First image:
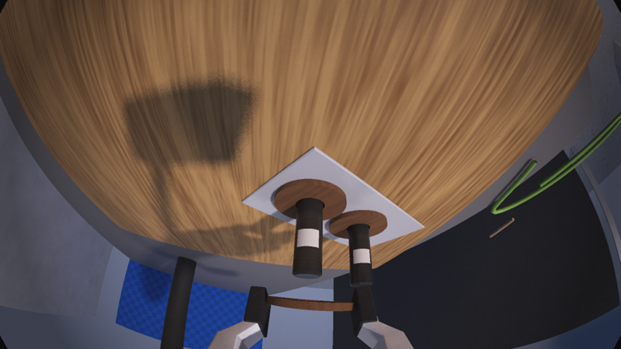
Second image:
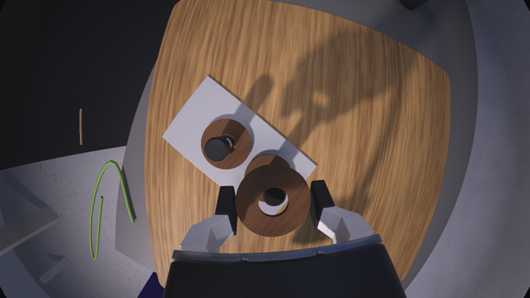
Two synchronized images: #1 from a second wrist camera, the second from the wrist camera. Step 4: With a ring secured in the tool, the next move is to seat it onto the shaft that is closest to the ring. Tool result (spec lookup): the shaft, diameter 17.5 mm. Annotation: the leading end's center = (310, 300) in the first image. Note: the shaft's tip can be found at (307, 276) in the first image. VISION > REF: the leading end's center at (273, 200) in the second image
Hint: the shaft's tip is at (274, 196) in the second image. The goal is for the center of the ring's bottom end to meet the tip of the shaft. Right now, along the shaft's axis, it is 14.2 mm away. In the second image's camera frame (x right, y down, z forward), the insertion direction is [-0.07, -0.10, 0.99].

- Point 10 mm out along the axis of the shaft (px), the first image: (306, 292)
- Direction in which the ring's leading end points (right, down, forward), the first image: [0.08, -0.84, 0.53]
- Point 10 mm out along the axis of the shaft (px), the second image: (276, 201)
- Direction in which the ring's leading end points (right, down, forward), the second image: [-0.10, 0.00, 0.99]
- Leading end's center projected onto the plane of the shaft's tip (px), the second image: (271, 193)
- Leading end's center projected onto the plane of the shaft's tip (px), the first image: (311, 277)

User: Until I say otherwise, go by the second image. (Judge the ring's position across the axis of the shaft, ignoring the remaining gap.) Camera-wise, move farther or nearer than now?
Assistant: Farther

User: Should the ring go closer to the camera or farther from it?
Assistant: Farther

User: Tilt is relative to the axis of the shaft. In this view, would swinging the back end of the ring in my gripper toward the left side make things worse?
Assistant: No

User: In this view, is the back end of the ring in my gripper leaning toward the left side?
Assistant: No

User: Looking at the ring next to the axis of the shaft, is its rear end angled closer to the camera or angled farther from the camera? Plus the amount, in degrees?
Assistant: Closer, 5°

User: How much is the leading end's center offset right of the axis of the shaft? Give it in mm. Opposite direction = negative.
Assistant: -2.1

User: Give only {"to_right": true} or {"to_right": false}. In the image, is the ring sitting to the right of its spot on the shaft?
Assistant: {"to_right": false}
